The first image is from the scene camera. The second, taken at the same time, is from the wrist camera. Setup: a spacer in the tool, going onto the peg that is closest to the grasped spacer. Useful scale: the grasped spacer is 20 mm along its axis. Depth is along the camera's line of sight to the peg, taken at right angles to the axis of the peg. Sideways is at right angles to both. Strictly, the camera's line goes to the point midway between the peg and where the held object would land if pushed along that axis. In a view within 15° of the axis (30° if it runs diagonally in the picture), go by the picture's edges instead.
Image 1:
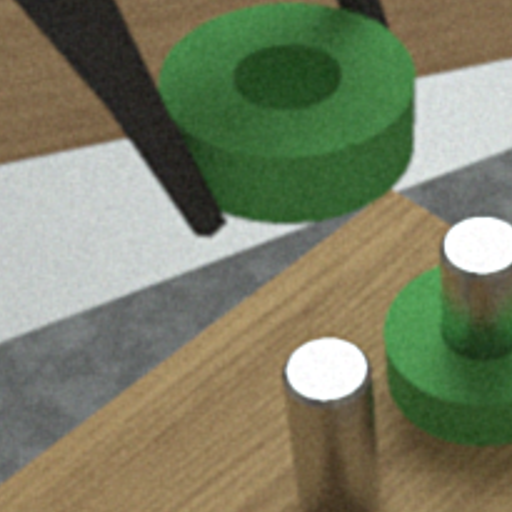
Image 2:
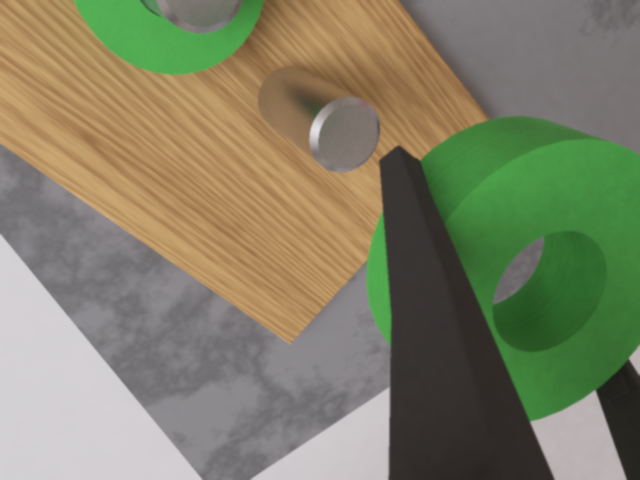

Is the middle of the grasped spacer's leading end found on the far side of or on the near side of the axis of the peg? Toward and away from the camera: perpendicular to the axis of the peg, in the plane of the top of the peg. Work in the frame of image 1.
far side
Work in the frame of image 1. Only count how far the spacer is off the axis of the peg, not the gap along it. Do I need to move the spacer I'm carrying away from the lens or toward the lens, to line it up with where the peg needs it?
I need to move it toward the lens.
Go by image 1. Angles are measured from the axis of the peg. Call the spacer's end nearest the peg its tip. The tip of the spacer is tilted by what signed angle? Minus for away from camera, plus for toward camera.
+4°
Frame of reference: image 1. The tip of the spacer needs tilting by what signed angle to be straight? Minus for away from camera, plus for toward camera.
-4°
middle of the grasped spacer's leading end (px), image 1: [290, 144]
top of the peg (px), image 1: [326, 368]
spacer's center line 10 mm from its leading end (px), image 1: [288, 110]
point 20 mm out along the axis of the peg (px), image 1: [321, 318]
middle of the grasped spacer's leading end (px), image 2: [493, 253]
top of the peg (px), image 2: [348, 137]
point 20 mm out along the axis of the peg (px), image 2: [377, 156]
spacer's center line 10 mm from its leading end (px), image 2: [520, 272]
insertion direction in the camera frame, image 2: [-0.39, -0.40, 0.83]
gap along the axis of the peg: 79.3 mm
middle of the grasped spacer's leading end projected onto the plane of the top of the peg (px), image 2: [340, 147]
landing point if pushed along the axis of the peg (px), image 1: [314, 362]
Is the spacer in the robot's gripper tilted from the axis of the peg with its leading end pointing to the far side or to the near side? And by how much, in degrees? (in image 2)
5° to the far side
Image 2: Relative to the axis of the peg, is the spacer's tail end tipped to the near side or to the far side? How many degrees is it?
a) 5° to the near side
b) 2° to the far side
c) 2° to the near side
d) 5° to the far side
a
